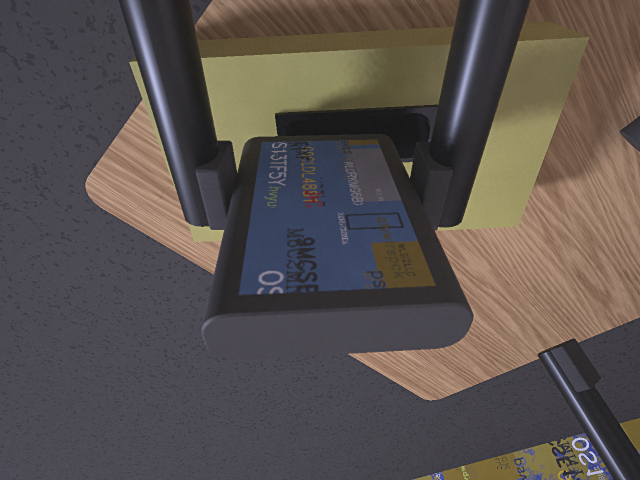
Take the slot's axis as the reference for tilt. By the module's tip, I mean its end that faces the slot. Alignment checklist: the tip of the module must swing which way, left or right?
right
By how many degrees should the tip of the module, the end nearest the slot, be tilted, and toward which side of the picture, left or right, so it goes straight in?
3° to the right
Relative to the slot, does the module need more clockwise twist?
No.
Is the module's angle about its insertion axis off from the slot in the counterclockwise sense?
No.
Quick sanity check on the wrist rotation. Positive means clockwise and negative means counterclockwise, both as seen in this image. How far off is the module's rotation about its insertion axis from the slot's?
3°
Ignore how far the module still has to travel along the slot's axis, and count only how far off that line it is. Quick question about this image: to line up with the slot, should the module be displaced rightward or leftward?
It should be displaced rightward.
